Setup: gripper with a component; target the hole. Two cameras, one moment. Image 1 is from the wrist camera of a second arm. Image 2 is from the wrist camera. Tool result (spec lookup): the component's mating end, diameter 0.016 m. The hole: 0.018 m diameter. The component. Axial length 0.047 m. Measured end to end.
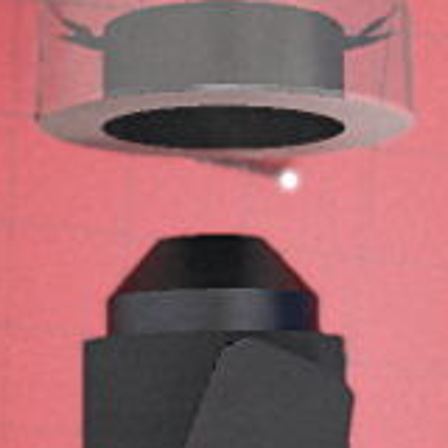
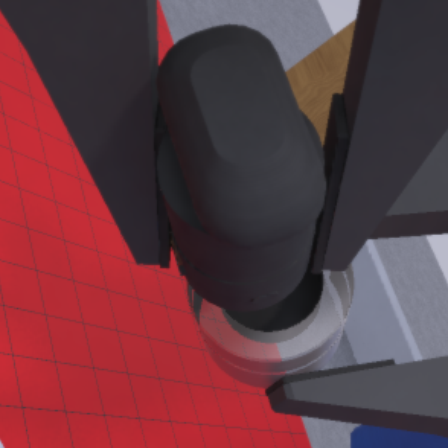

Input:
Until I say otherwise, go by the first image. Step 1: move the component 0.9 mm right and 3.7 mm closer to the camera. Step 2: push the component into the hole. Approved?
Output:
Yes. It's already straight, so go ahead.
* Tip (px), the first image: (210, 239)
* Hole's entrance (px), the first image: (223, 129)
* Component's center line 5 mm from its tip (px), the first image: (212, 307)
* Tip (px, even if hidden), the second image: (244, 265)
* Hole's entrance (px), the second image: (269, 280)
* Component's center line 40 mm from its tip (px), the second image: (238, 138)
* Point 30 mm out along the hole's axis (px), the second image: (266, 202)
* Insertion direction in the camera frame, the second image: [0.12, 0.28, 0.95]
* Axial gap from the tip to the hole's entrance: 7.7 mm
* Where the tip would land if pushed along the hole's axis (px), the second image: (246, 281)
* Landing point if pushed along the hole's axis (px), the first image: (210, 138)
